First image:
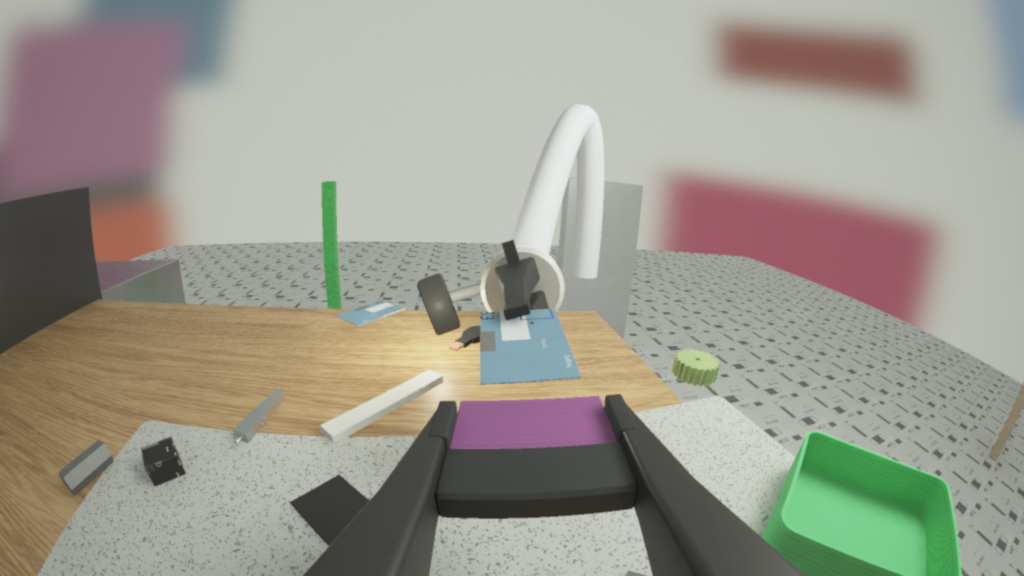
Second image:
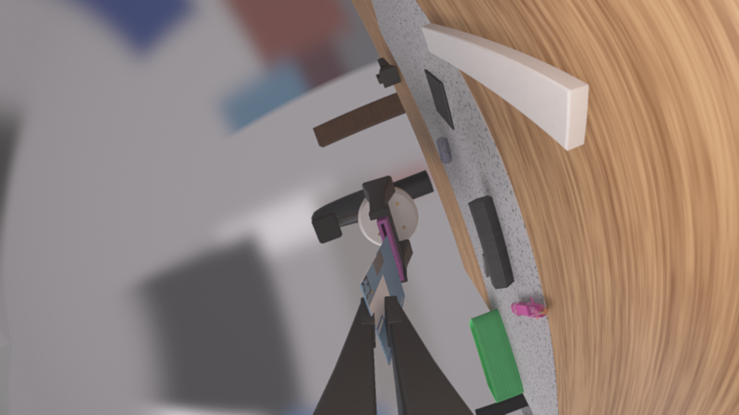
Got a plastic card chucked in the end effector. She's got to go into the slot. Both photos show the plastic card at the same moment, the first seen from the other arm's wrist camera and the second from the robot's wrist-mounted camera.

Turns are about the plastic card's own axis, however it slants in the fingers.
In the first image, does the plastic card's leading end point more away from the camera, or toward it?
toward
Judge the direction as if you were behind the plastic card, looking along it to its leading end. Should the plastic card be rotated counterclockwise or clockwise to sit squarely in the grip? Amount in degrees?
15 degrees clockwise
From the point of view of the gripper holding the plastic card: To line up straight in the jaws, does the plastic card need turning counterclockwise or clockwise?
clockwise
